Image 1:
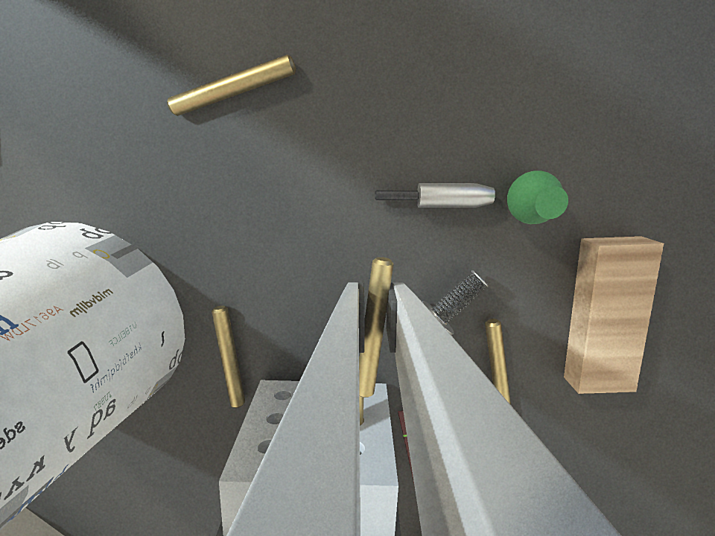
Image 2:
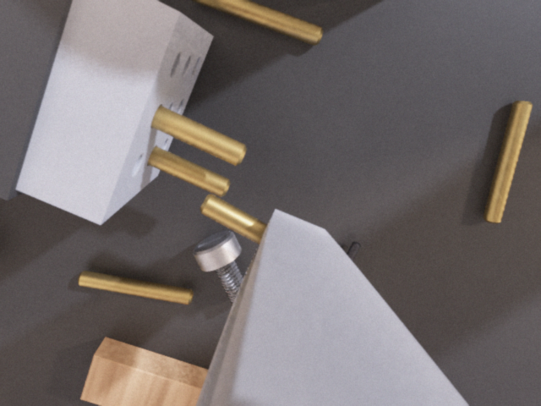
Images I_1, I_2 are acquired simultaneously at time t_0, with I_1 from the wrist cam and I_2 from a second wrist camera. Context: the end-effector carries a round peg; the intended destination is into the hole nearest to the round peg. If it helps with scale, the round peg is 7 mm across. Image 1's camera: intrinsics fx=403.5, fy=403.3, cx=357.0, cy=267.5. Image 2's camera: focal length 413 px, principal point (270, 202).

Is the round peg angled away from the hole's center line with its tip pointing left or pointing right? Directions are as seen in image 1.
left

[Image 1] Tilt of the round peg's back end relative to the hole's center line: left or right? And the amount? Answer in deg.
5° right
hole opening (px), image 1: (354, 448)
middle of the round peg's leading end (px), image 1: (364, 393)
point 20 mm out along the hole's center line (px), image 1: (356, 402)
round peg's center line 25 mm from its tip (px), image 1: (373, 331)
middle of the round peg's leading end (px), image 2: (203, 202)
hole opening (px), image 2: (137, 164)
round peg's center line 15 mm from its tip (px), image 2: (244, 224)
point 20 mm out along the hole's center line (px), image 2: (198, 191)
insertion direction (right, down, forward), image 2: [-0.90, -0.41, -0.12]
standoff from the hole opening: 22.8 mm
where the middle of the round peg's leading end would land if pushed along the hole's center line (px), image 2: (136, 172)
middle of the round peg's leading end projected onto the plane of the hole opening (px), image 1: (361, 445)

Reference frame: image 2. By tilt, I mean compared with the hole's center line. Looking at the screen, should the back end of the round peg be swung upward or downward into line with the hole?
upward

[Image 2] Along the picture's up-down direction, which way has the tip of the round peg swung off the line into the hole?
Upward
